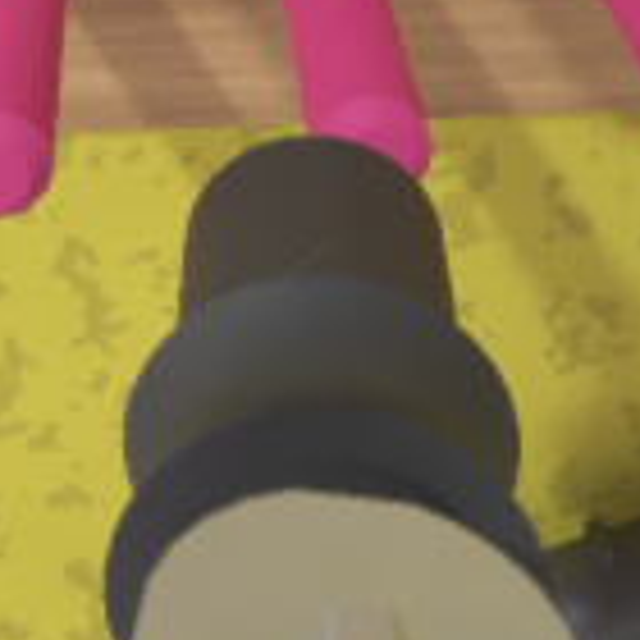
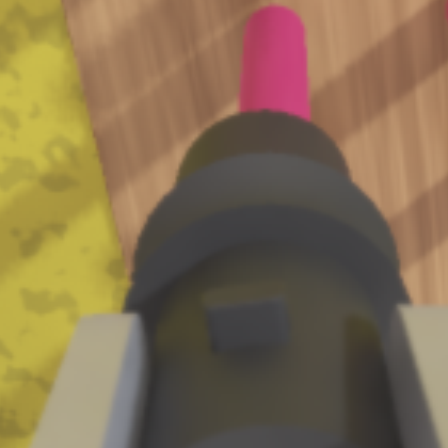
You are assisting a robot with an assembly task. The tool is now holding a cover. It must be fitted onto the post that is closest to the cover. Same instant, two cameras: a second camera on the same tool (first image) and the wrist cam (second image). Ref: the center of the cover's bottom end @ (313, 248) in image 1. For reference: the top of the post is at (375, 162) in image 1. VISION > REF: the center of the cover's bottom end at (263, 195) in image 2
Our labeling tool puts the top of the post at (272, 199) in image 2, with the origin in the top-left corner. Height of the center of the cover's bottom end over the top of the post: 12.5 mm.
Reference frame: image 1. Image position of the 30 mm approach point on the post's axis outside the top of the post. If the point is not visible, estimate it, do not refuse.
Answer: (431, 387)
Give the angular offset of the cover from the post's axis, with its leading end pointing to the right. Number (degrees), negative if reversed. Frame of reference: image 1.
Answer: 4.3
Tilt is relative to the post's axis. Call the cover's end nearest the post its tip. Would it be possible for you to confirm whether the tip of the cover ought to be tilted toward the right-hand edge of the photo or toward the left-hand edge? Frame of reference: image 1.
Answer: It ought to be tilted toward the left-hand edge.
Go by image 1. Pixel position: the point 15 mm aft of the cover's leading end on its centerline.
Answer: (317, 363)
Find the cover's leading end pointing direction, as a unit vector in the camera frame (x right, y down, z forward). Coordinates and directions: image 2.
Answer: [-0.02, -0.46, 0.89]
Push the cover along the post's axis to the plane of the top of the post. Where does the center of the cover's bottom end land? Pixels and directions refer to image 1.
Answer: (299, 165)
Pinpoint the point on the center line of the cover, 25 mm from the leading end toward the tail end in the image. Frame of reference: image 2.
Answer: (266, 283)
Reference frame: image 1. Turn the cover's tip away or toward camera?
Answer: toward
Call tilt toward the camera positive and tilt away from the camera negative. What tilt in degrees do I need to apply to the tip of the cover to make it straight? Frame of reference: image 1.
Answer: +2.8°
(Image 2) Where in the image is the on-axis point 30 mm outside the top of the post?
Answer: (270, 319)
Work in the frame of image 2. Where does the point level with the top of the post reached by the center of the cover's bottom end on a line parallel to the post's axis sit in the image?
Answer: (265, 152)
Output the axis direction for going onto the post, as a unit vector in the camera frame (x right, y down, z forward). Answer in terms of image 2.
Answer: [0.00, -0.53, 0.85]
